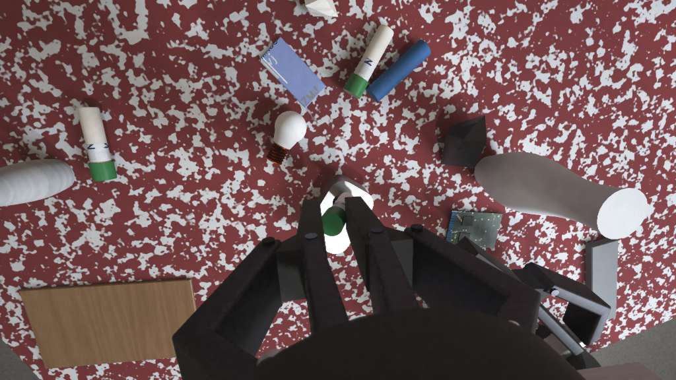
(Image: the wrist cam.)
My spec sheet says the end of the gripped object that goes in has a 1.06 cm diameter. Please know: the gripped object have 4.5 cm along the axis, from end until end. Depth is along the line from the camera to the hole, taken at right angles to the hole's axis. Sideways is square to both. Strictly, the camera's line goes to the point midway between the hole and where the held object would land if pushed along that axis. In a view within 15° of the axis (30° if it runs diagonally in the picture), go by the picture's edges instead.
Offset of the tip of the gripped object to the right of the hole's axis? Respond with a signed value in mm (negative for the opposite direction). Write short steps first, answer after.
Tip at (346,199), hole at (341,202)
Gap along the axis ≈ 3.1 mm
Pushed straight in, it lands at (346,198)
Its miss has a component of 6.5 px to the right
Scale that way ≈ 1.51 px/mm
Offset = 6.5 / 1.51 = 4.3 mm
=> 4.3
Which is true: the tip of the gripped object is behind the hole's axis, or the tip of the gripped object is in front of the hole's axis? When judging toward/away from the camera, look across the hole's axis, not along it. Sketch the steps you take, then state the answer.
Tip at (346,199), hole at (341,202)
Gap along the axis ≈ 3.1 mm
Pushed straight in, it lands at (346,198)
Its miss has a component of 2.2 px toward the viewer
Scale that way ≈ 1.43 px/mm
Offset = 2.2 / 1.43 = 1.5 mm
=> In front
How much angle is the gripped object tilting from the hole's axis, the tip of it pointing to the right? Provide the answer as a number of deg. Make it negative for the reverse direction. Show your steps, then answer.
Tip at (346,199)
30 mm back along its center line: (337,215)
If it were straight, that would be at (354,215)
The difference has a component of 15.7 px to the left
At about 1.8 px/mm, that's 15.7 / 1.8 = 8.7 mm
Its rear end leans asin(8.7 / 30) = 17° that way, so its tip points to the right
=> 17
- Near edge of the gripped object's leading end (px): (344,192)
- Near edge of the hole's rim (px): (338,195)
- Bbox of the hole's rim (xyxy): [332, 194, 349, 210]
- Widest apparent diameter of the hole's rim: 17 px
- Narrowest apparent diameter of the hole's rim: 16 px
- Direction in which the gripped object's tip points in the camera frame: [0.21, -0.26, 0.94]
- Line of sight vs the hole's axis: 19°
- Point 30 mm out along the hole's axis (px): (347,218)
